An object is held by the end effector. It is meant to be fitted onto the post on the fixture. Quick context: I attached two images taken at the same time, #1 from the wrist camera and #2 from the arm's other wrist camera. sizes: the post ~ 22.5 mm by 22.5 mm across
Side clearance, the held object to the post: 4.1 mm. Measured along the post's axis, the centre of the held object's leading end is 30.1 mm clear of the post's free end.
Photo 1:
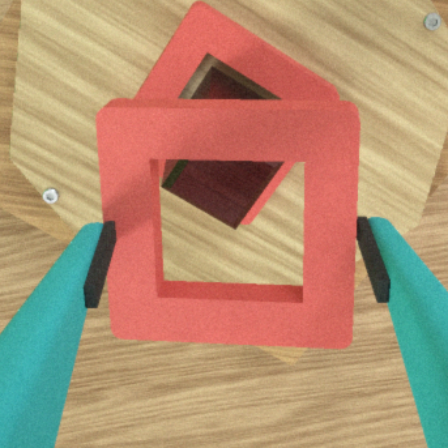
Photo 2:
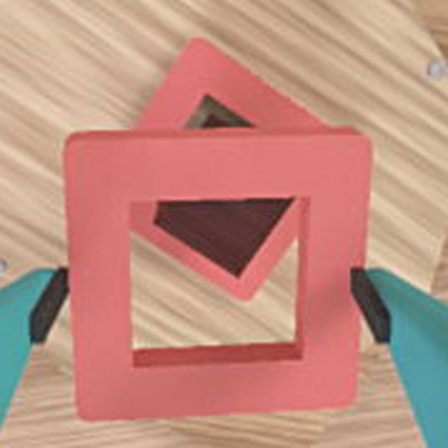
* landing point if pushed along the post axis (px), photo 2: [213, 228]
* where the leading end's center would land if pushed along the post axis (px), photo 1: [231, 163]
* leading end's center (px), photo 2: [214, 268]
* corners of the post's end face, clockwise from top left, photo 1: [210, 129], [273, 167], [233, 223], [171, 187]
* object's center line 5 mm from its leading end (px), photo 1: [229, 226]

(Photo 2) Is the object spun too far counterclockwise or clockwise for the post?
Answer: Counterclockwise

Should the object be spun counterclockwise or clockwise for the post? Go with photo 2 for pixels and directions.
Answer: Clockwise

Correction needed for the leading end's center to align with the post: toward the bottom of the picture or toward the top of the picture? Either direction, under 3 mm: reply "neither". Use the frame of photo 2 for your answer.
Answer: up

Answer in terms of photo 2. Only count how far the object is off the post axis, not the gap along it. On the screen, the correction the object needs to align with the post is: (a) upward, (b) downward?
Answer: (a) upward
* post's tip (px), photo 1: [222, 177]
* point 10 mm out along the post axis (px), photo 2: [225, 222]
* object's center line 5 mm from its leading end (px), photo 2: [217, 278]

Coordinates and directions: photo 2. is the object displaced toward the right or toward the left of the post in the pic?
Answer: toward the left

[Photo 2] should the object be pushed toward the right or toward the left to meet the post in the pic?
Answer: toward the right

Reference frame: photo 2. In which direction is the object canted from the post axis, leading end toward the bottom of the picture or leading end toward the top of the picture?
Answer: up
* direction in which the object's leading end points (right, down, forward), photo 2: [-0.12, -0.33, 0.94]

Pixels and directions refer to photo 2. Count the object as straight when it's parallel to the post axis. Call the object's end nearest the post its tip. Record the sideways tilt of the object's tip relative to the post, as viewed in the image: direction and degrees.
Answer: Left, 7°
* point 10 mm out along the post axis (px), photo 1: [221, 194]
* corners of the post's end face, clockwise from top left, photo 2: [213, 151], [285, 200], [236, 269], [164, 223]
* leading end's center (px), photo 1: [232, 217]
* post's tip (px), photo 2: [224, 211]

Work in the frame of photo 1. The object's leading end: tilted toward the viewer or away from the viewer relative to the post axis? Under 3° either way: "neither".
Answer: away

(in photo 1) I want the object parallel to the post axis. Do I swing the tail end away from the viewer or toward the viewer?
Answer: away
